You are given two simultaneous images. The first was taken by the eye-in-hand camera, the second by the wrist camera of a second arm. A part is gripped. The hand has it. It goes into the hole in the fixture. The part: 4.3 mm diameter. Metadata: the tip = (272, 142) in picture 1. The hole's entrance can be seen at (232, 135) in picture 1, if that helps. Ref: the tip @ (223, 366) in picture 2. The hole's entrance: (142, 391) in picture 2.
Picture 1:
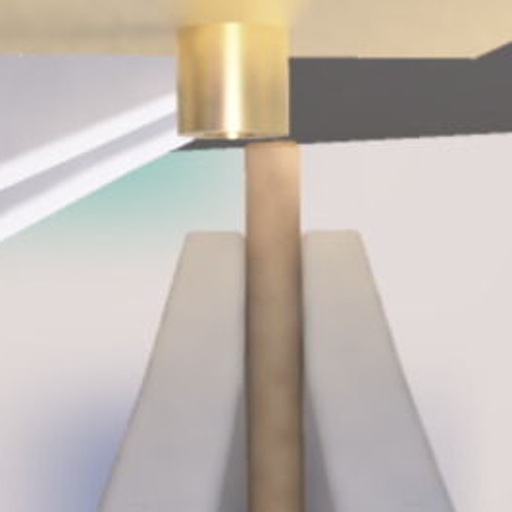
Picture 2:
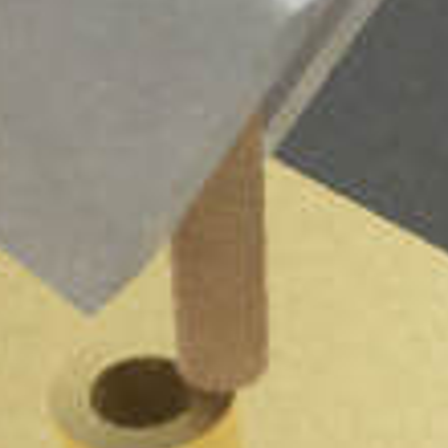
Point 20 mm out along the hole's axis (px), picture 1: (234, 398)
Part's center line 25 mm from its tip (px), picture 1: (275, 463)
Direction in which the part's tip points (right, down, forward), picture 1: [-0.01, -1.00, 0.02]
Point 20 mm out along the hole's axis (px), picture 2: (90, 33)
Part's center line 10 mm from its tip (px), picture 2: (215, 201)
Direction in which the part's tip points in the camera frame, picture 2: [-0.04, 0.69, 0.73]
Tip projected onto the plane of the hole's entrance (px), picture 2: (224, 372)
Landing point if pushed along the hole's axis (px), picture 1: (272, 137)

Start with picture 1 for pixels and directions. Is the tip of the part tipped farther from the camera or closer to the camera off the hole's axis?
Closer

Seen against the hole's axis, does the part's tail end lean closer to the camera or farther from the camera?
Farther

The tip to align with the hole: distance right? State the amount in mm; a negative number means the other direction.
-3.1

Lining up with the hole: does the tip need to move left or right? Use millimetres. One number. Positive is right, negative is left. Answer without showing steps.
-3.1

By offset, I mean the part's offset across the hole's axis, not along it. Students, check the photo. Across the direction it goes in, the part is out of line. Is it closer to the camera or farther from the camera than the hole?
Farther

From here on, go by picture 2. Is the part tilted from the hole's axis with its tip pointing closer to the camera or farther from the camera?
Farther
